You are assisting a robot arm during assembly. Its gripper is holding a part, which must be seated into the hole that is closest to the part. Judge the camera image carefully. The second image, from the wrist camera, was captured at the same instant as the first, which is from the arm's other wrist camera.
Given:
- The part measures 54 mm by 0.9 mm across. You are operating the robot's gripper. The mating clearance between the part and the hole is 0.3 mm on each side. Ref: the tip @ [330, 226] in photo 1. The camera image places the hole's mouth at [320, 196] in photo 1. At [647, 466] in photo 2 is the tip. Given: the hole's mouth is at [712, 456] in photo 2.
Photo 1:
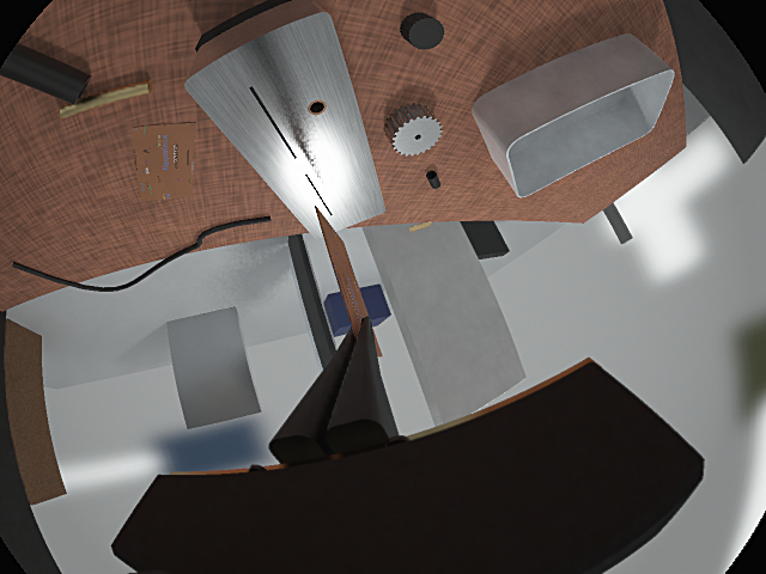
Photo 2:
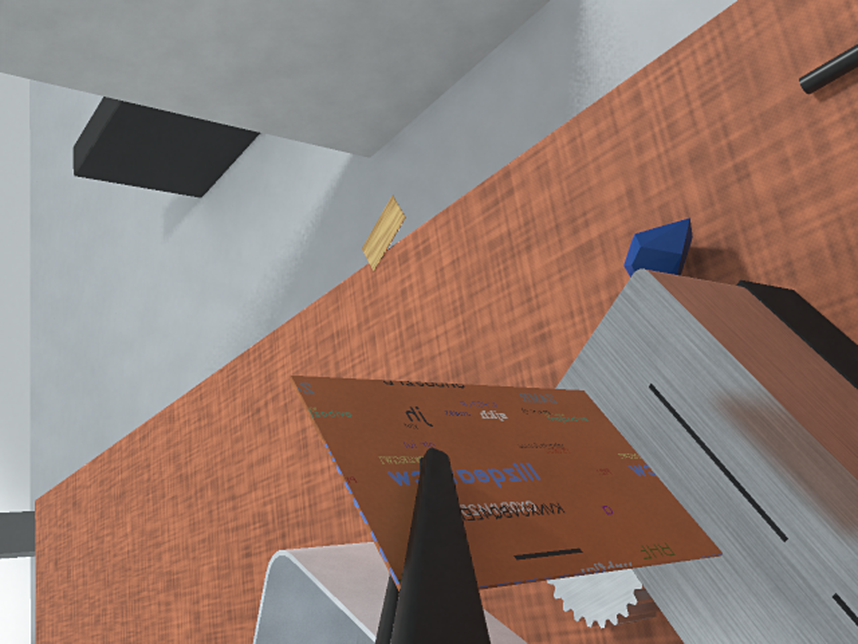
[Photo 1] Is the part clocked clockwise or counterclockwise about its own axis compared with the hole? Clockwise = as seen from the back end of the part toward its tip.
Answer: counterclockwise

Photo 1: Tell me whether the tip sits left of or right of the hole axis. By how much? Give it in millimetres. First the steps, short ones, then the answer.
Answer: Tip at [330, 226], hole at [320, 196]
Gap along the axis ≈ 26.9 mm
Pushed straight in, it lands at [320, 195]
Its miss has a component of 1.3 px right
Scale that way ≈ 1.46 px/mm
Offset = 1.3 / 1.46 = 0.9 mm
Answer: 0.9 mm right

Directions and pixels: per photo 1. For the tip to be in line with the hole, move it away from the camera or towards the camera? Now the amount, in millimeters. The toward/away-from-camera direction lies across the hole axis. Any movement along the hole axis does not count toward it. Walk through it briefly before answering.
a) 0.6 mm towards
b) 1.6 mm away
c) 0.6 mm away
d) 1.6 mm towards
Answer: Photo 1: tip at [330, 226], hole at [320, 196]
Photo 2: tip at [647, 466], hole at [712, 456]
Let g be the gap along the axis, d the offset away from photo 1's camera, and s the offset to the right in photo 1
s ≈ 0.9 mm
In photo 1 it looks 20.1 mm out along the axis: 0.78 g + 0.62 d = 20.1
In photo 2 it looks 1.8 mm across the axis (down is positive): -0.83 d + 0.55 s = 1.8
Solving: g = 27.0 mm, d = -1.6 mm
Answer: b

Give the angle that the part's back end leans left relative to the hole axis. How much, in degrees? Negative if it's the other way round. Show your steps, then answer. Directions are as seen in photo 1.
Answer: Tip at [330, 226]
50 mm back along its center line: [353, 297]
If it were straight, that would be at [354, 297]
The difference has a component of 0.4 px left
At about 1.74 px/mm, that's 0.4 / 1.74 = 0.2 mm
Its back end leans asin(0.2 / 50) = 0° that way
Answer: 0
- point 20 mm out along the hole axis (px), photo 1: [327, 219]
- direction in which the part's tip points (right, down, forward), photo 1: [-0.32, -0.92, 0.24]
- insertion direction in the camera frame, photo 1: [-0.33, -0.91, 0.24]
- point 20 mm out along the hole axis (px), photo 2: [664, 458]
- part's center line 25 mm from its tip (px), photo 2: [575, 468]
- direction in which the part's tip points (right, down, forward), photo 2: [0.79, 0.08, 0.61]
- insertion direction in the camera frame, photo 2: [0.79, 0.08, 0.61]
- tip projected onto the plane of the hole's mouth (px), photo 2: [713, 463]

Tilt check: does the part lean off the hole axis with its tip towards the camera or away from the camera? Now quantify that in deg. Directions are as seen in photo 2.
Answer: 0°
